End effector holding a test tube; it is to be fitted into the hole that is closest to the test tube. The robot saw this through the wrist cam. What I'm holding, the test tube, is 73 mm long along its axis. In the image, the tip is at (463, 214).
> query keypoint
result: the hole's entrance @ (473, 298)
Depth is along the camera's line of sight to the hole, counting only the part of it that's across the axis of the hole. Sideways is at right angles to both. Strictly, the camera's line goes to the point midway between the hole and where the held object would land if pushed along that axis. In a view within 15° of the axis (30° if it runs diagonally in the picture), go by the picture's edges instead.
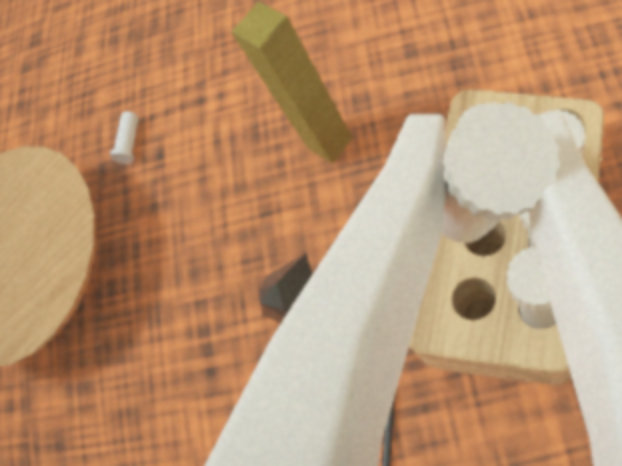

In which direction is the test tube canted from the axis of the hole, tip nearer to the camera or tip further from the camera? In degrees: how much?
Further, 18°
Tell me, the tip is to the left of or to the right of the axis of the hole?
Right
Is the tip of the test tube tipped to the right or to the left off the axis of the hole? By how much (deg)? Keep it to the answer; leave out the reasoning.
Left, 7°
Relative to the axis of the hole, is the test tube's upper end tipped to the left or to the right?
Right
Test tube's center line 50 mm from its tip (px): (486, 181)
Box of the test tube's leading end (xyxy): [436, 188, 489, 240]
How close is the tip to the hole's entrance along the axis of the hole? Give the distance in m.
Can't tell exactly at this size: roughly 0.0610 to 0.0900 m. A closer look would help.
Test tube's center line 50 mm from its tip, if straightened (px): (432, 124)
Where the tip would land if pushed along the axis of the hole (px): (492, 297)
